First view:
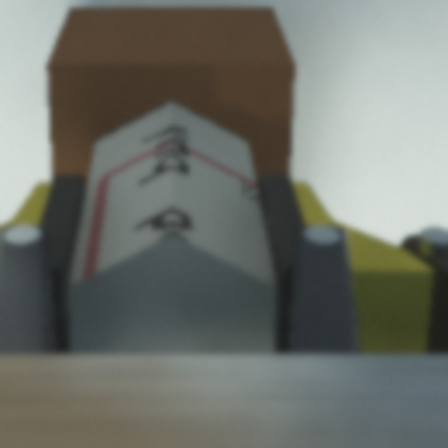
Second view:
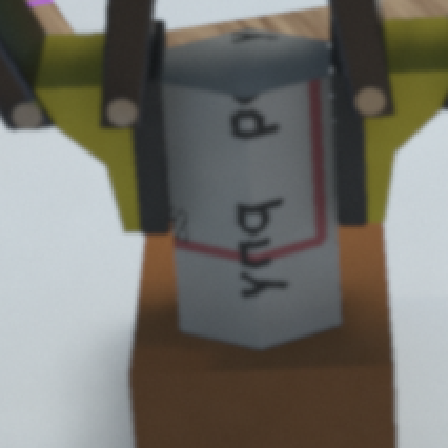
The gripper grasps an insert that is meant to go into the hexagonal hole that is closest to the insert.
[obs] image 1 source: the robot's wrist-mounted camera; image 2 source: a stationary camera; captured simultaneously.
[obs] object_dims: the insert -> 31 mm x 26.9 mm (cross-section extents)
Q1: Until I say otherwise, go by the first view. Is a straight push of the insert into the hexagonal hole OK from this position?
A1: Yes. It's lined up and straight, so slide it straight in.
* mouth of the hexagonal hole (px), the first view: [171, 181]
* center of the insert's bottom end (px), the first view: [171, 182]
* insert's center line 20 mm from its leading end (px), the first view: [172, 240]
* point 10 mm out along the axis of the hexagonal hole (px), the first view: [171, 208]
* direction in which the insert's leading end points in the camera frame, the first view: [0.00, -0.31, 0.95]
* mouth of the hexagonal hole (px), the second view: [261, 307]
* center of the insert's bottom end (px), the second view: [261, 306]
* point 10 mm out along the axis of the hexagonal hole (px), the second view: [258, 254]
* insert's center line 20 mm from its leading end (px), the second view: [254, 198]
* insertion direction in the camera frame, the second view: [0.05, 0.88, 0.47]
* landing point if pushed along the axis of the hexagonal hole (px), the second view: [261, 307]
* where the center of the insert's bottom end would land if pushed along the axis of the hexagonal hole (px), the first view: [171, 181]
